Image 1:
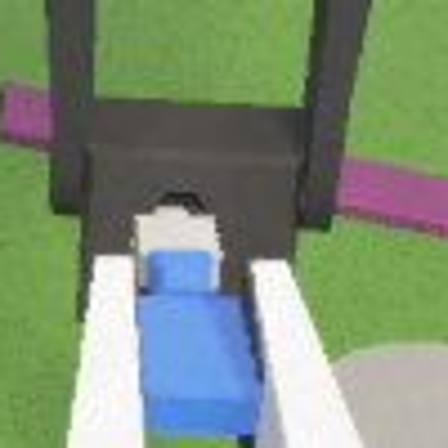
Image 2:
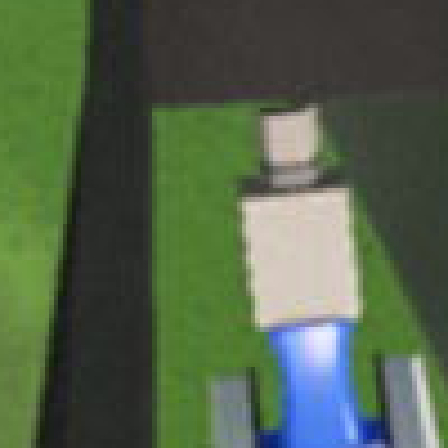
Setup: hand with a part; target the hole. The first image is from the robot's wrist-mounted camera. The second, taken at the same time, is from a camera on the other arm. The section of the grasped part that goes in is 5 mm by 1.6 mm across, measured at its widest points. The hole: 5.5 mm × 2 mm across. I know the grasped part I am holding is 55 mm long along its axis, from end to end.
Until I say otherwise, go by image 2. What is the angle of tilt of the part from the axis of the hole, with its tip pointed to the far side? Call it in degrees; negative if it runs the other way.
7
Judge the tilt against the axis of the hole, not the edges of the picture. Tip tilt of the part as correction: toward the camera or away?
As correction, the tip should be tilted 7° toward the camera.
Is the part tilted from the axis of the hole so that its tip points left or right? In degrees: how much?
left, 4°
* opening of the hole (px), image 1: (182, 200)
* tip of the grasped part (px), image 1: (170, 215)
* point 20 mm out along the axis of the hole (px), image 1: (177, 279)
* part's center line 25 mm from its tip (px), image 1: (182, 292)
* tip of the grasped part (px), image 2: (283, 110)
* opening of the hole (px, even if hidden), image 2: (298, 67)
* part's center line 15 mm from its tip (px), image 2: (303, 273)
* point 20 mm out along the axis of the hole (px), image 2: (304, 269)
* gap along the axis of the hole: 4.1 mm
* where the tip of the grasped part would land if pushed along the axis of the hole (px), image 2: (282, 67)
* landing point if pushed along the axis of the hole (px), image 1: (171, 199)
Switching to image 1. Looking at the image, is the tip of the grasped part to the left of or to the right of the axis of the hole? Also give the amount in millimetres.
left, 1.3 mm
